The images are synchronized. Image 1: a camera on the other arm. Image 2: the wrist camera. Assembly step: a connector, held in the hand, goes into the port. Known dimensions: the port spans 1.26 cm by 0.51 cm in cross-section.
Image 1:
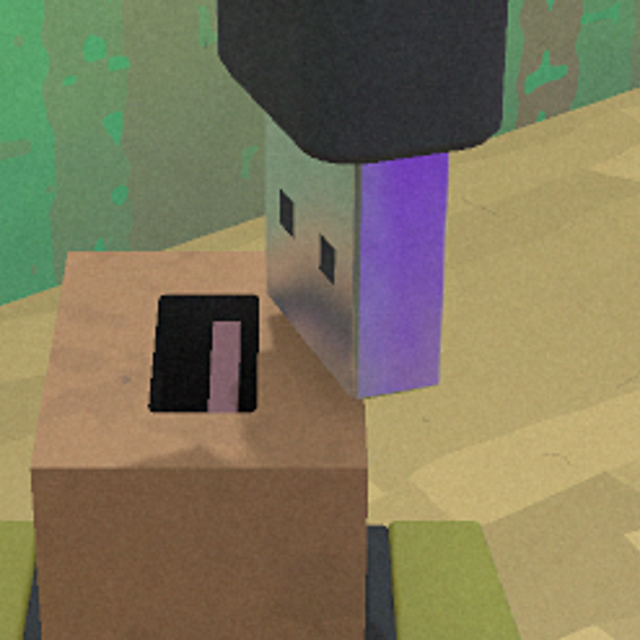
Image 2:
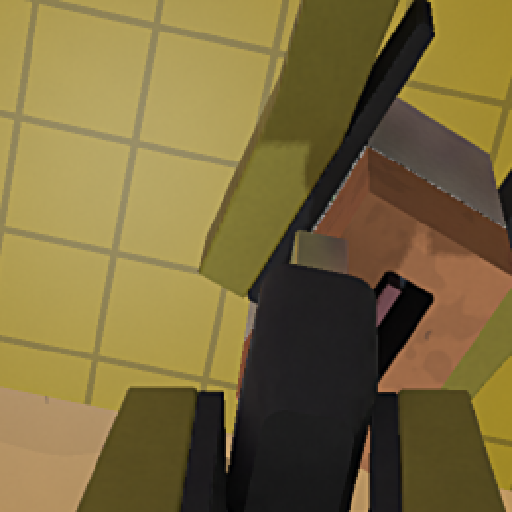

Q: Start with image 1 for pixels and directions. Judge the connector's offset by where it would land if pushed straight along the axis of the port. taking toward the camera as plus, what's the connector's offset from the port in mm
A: +0.7 mm
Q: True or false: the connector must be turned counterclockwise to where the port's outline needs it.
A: False
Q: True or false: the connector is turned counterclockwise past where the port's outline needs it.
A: True
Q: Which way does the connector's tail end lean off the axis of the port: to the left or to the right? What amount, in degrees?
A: 0°
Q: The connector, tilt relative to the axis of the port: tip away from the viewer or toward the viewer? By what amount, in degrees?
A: 0°
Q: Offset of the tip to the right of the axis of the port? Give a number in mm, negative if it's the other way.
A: 6.9
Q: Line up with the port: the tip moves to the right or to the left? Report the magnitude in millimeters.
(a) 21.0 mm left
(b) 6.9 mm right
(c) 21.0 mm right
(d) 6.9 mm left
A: d
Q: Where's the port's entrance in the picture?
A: [206, 350]
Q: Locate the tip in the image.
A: [350, 340]
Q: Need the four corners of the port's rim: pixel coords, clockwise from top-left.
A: [159, 293], [259, 293], [257, 413], [147, 413]
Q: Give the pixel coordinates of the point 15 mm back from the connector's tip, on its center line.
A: [356, 34]
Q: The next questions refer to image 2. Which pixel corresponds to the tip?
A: [309, 299]
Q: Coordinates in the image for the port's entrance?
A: [373, 340]
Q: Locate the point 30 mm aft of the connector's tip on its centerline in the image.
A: [299, 454]
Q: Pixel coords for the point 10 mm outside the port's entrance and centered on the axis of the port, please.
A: [374, 387]
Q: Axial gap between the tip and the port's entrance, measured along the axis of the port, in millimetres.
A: 0.9 mm
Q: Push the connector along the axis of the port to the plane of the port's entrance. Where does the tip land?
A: [309, 295]
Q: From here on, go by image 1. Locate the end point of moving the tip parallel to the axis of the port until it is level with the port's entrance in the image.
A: [350, 357]
